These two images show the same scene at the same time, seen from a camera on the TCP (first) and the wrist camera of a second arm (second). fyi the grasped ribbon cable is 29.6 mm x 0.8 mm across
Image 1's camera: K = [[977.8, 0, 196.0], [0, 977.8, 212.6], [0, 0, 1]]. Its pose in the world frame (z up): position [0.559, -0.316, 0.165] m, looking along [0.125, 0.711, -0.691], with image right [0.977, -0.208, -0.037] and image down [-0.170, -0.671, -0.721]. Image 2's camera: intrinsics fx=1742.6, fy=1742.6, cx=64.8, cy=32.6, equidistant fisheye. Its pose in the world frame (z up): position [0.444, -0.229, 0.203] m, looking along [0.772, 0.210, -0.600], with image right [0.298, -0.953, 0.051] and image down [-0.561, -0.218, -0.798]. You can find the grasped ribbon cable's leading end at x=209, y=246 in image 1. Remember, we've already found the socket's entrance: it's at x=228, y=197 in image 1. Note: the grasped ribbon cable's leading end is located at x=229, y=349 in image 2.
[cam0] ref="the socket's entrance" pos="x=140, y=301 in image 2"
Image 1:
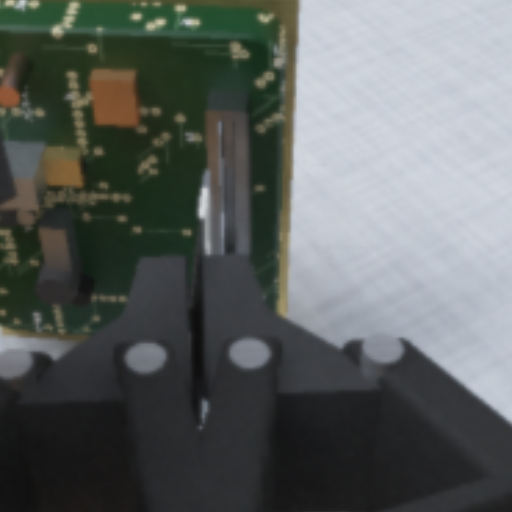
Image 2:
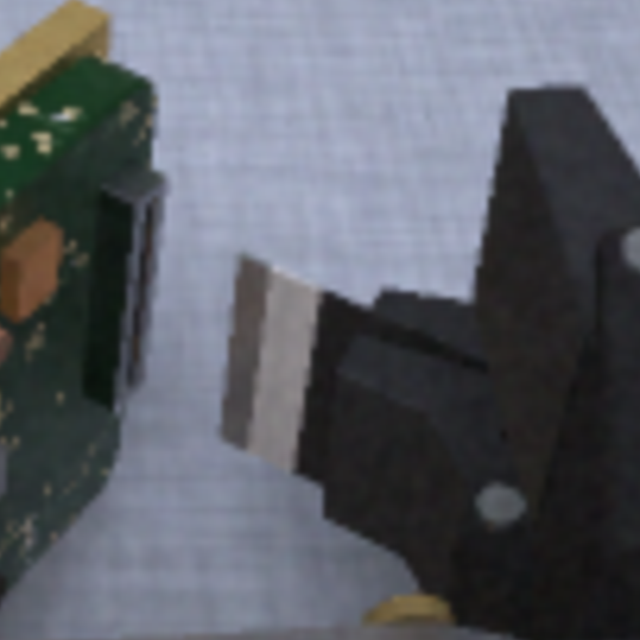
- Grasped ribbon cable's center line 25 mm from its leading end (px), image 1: x=194, y=375
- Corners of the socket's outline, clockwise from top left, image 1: x=220, y=122, x=232, y=123, x=234, y=262, x=224, y=261
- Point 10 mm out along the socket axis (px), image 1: x=222, y=240
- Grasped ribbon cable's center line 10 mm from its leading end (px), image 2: x=307, y=385
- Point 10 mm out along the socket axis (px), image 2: x=212, y=339
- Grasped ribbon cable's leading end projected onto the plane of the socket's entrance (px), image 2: x=133, y=298
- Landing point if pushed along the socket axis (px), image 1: x=218, y=188
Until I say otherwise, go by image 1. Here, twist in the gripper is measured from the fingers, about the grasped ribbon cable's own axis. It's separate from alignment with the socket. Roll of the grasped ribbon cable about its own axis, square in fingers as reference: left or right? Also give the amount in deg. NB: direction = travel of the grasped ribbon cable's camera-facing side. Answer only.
0°
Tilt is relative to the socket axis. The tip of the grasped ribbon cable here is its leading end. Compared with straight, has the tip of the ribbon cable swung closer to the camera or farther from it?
farther
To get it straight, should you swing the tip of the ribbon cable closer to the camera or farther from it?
closer
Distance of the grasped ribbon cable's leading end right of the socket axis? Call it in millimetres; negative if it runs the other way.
-1.8
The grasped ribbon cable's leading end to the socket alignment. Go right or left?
Right
